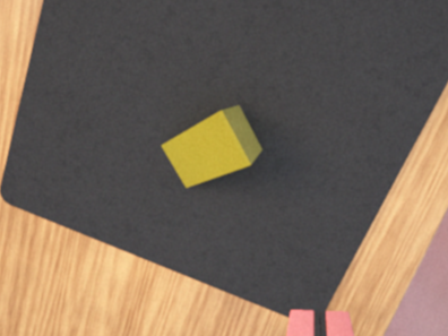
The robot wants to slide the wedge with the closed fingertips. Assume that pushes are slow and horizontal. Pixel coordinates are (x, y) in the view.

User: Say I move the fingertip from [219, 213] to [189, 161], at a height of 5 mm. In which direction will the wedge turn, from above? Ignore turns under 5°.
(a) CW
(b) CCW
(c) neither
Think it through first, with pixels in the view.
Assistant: In the view, it goes mostly up.
The center of mass is at [217, 145]. Projected to the push's height, it's at [221, 142].
The push's line passes left of the center of mass.
Pushing up, left of the center of mass, turns it clockwise.
Answer: a
